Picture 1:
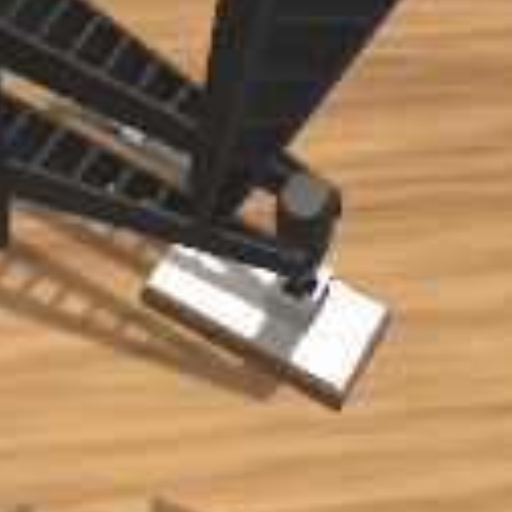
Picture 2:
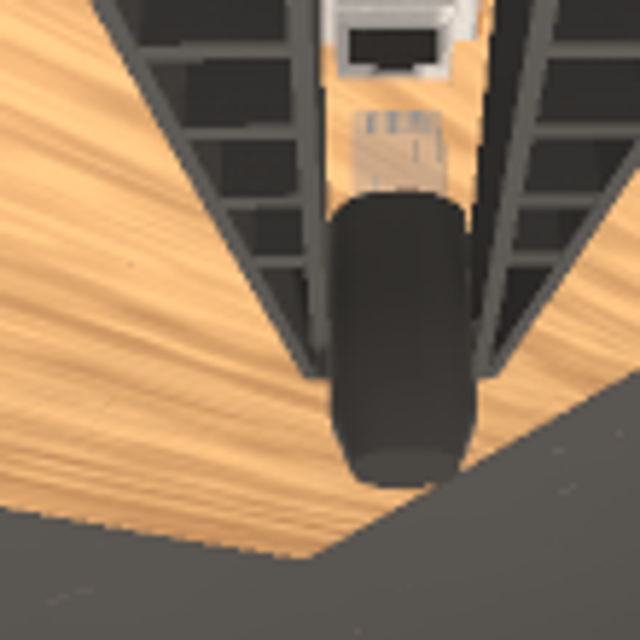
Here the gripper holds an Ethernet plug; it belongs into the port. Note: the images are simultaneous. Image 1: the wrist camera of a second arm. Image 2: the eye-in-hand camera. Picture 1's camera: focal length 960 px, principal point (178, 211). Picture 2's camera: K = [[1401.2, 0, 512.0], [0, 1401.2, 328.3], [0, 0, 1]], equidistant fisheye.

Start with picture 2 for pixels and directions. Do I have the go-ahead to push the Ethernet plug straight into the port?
Yes. It's lined up and straight, so push it straight in.
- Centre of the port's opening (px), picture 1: (300, 280)
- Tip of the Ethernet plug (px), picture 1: (301, 264)
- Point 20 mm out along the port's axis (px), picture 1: (301, 256)
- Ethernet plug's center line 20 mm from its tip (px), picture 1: (302, 238)
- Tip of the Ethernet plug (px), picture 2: (395, 124)
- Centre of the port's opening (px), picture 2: (394, 46)
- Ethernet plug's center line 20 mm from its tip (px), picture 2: (399, 256)
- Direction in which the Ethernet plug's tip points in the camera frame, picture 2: [-0.06, -0.87, 0.48]
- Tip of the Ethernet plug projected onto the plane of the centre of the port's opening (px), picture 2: (394, 46)
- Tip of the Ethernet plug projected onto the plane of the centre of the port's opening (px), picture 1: (300, 280)
